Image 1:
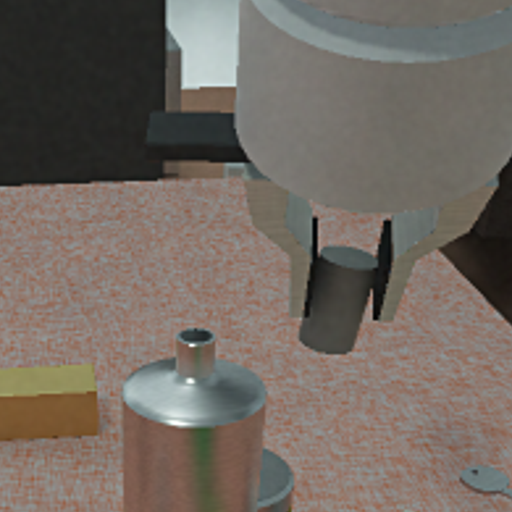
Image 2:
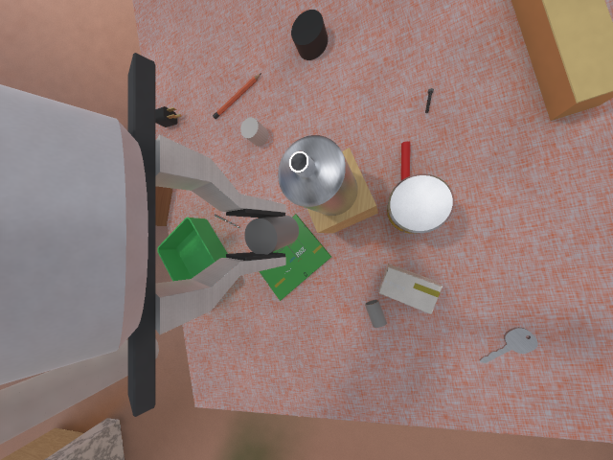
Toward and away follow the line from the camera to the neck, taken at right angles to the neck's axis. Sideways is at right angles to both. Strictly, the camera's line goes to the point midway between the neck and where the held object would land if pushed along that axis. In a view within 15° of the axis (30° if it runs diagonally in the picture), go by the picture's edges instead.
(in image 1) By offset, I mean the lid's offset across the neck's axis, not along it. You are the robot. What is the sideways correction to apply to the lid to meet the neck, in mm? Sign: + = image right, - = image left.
-43.0 mm
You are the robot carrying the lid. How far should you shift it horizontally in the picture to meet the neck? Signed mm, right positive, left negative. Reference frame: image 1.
-43.0 mm
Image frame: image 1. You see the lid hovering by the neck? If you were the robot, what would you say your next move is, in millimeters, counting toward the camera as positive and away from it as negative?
-7.2 mm
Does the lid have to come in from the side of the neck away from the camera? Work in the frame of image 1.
No
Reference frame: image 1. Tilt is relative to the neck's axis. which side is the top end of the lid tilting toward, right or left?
right
